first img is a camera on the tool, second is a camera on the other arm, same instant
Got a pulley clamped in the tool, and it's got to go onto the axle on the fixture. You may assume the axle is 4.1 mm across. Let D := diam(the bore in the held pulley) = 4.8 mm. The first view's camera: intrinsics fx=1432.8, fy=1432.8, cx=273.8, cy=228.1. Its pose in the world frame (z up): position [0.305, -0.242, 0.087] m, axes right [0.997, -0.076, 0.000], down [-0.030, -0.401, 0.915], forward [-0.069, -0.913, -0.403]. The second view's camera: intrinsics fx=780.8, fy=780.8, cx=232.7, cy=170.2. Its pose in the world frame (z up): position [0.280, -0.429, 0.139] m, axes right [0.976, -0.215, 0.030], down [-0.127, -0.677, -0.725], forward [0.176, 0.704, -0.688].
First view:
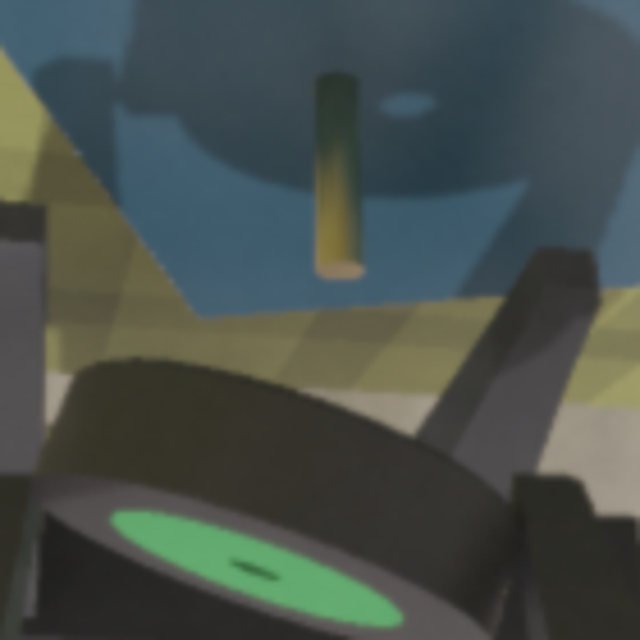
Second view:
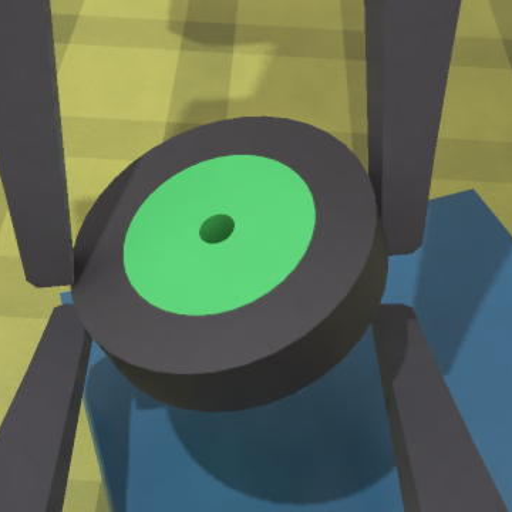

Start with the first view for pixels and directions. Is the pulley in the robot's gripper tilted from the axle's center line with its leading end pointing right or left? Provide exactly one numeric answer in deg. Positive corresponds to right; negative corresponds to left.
19

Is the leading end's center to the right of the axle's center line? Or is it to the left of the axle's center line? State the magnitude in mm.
4.2 mm left

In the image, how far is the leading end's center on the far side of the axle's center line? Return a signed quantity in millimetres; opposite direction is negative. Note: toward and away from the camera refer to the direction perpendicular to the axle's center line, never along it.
6.5
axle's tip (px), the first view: [340, 271]
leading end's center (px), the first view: [293, 457]
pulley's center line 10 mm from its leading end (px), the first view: [256, 567]
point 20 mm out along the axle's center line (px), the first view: [344, 500]
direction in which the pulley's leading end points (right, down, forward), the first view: [0.32, -0.87, 0.38]
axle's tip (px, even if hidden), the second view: [255, 298]
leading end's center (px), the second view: [239, 274]
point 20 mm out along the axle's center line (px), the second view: [262, 210]
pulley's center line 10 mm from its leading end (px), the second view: [217, 229]
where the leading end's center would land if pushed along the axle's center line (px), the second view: [236, 336]
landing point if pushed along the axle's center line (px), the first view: [292, 298]
